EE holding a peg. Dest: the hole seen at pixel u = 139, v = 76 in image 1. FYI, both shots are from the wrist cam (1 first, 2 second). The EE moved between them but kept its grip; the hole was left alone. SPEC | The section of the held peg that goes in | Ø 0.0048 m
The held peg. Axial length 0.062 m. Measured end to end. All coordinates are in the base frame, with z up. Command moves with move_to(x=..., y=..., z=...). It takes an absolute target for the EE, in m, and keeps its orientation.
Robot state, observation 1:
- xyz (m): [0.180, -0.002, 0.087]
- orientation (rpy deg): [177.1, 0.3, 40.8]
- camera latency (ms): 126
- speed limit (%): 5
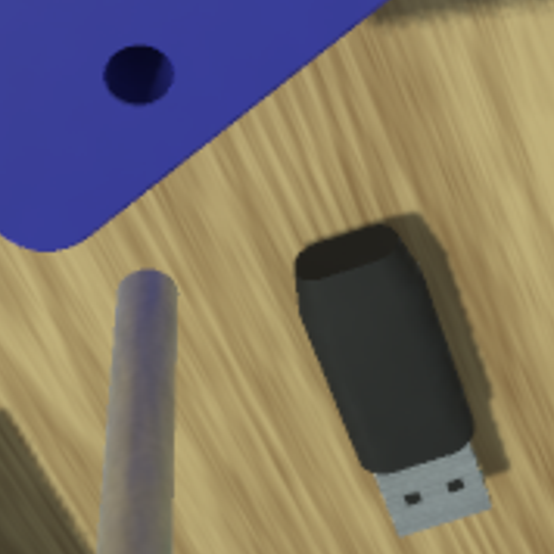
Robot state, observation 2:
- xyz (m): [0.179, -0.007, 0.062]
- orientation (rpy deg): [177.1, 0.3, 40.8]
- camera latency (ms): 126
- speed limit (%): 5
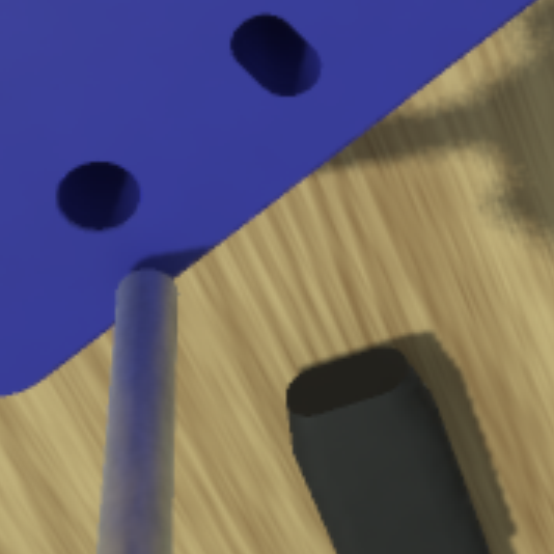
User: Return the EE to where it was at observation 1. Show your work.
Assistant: Now at [0.179, -0.007, 0.062]
Move by [0.001, 0.005, 0.025]
x: 0.179 + 0.001 = 0.180
y: -0.007 + 0.005 = -0.002
z: 0.062 + 0.025 = 0.087
Answer: move_to(x=0.180, y=-0.002, z=0.087)
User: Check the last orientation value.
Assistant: [177.1, 0.3, 40.8]
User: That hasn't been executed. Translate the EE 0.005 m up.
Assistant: move_to(x=0.179, y=-0.007, z=0.067)
